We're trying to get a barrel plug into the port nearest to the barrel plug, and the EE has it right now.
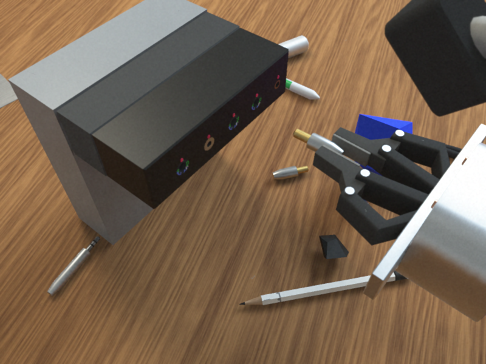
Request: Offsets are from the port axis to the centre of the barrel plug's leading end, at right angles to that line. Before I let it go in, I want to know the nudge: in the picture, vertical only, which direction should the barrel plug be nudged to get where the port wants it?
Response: Up
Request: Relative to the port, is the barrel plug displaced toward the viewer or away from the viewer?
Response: Away from the viewer
